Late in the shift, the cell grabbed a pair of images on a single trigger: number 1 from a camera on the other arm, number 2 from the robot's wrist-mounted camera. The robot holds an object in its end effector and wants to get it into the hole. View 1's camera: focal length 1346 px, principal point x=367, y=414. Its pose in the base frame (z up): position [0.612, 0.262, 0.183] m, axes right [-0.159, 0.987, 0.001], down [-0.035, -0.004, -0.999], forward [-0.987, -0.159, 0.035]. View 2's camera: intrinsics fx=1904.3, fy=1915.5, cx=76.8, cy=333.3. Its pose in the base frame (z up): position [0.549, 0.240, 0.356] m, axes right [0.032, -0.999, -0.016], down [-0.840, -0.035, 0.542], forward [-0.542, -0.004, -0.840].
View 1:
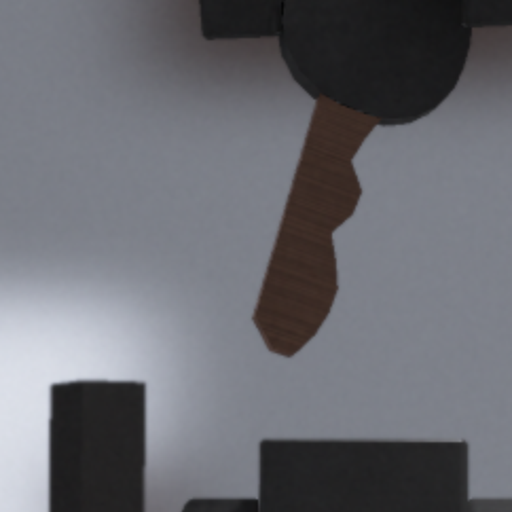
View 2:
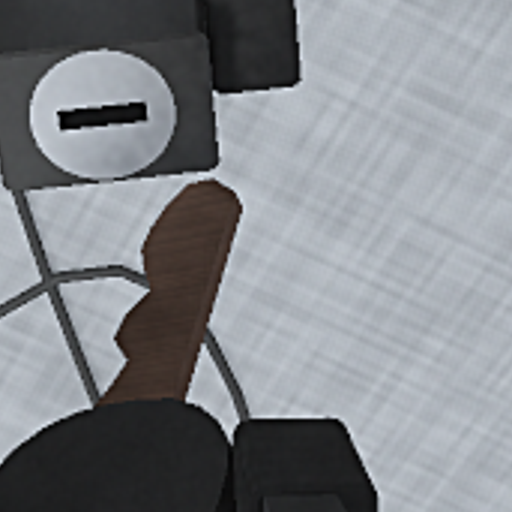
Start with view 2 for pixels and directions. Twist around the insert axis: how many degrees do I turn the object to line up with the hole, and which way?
17°, clockwise
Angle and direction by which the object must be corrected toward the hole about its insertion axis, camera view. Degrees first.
17° clockwise
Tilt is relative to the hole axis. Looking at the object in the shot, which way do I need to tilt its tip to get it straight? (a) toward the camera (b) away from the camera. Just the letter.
b
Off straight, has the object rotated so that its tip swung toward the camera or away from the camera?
Toward the camera
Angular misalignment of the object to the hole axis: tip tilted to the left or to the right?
right
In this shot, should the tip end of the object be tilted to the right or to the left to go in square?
It should be tilted to the left.
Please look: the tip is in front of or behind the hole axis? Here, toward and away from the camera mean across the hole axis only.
behind
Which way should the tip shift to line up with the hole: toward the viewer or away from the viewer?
toward
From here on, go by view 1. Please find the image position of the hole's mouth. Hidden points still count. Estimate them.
x=363, y=443
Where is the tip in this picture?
x=281, y=353
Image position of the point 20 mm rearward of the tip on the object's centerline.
x=327, y=193
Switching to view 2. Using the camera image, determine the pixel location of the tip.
x=204, y=188
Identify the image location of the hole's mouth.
x=102, y=115
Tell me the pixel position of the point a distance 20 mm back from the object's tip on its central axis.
x=158, y=329
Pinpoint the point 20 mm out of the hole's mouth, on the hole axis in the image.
x=103, y=223
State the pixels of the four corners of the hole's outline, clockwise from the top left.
x=56, y=110, x=145, y=100, x=148, y=121, x=59, y=130
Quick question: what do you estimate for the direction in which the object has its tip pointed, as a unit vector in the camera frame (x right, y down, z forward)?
[0.25, -0.67, 0.69]
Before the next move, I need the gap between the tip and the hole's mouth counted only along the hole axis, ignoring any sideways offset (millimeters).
10.5
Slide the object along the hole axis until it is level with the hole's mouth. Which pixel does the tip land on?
x=200, y=134
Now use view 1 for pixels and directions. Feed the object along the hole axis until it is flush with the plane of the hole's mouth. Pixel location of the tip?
x=280, y=444
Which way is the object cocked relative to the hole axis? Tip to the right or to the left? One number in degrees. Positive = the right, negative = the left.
-15
